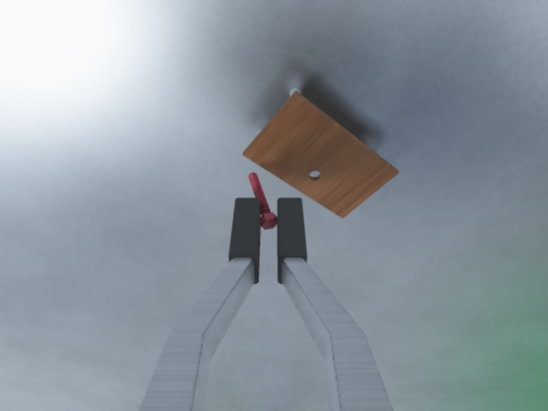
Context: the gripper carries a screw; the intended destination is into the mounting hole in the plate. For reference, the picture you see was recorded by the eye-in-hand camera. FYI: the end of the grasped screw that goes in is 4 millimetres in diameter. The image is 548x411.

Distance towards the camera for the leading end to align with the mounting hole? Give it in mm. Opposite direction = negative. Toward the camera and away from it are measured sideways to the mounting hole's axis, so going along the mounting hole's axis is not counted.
-5.2
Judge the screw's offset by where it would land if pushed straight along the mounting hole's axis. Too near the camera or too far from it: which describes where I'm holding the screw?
Too near the camera.
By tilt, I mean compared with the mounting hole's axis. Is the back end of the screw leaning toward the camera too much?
No
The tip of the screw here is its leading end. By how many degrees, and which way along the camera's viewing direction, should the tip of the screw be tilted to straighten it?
10° away from the camera
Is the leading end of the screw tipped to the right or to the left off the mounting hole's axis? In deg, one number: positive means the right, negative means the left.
-15
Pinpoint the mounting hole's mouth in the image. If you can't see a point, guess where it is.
(315, 175)
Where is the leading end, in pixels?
(252, 175)
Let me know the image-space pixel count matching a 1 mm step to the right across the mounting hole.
2.3
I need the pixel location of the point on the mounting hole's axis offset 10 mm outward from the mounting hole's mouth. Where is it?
(317, 190)
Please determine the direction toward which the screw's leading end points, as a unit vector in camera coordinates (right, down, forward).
[-0.27, -0.74, 0.61]
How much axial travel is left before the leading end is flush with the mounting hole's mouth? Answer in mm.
4.9 mm
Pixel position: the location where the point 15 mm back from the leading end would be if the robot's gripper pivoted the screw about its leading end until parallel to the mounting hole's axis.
(251, 198)
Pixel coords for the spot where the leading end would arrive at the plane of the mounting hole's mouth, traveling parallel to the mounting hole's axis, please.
(253, 168)
